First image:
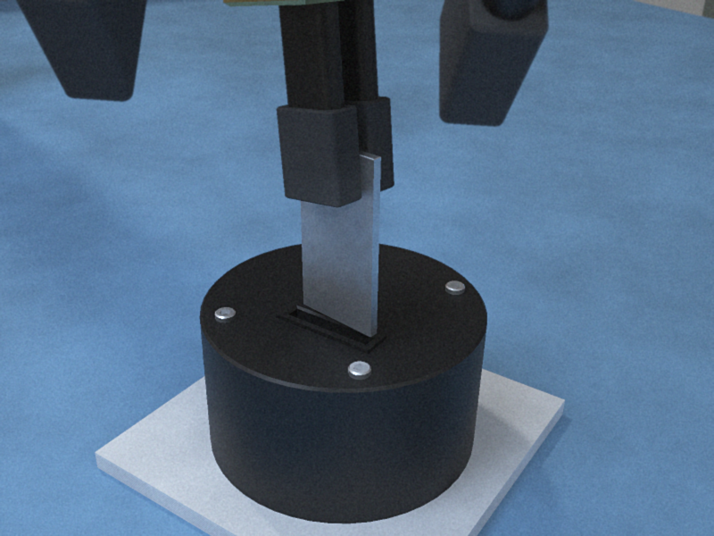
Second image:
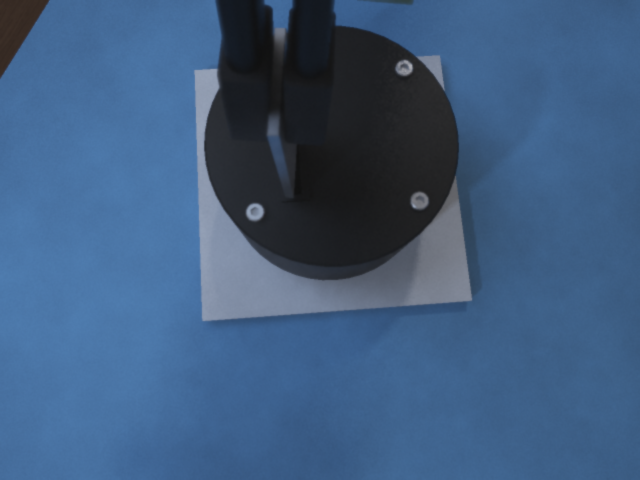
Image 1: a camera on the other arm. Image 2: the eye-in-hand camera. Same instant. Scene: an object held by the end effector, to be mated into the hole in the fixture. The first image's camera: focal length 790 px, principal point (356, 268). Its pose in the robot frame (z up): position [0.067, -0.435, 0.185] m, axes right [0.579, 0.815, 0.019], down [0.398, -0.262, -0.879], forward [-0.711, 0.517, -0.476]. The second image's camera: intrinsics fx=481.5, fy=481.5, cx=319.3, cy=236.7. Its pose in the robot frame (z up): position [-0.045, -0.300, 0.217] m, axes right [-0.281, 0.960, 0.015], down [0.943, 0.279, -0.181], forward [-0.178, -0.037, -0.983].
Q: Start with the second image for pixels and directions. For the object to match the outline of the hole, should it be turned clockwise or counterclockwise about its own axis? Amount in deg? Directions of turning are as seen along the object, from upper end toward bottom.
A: counterclockwise, 7°

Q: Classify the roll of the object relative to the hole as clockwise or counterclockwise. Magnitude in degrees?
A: clockwise, 7°

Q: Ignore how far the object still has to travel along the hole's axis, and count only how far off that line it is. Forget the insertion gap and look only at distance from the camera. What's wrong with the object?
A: Too close to the camera.

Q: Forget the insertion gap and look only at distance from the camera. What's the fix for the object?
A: Move it away from the camera.

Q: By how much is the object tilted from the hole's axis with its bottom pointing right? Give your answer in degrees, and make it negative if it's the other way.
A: 1

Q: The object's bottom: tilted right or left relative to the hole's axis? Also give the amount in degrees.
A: right, 1°

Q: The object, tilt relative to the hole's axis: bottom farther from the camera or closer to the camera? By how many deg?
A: 0°
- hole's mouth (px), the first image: (330, 324)
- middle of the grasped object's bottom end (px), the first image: (339, 318)
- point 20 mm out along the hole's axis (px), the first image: (330, 265)
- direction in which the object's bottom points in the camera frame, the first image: [-0.01, 0.87, 0.49]
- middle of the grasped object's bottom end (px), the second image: (291, 159)
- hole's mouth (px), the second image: (292, 153)
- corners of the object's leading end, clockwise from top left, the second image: (290, 122), (298, 123), (293, 198), (285, 197)
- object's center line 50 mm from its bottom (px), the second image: (278, 89)
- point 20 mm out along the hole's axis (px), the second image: (289, 130)
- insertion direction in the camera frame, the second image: [-0.01, 0.18, 0.98]
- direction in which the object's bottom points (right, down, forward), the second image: [0.01, 0.18, 0.98]
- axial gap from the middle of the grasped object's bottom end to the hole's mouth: 3 mm
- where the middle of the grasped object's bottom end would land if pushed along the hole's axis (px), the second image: (292, 163)
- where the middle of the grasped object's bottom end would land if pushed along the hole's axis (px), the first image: (339, 328)
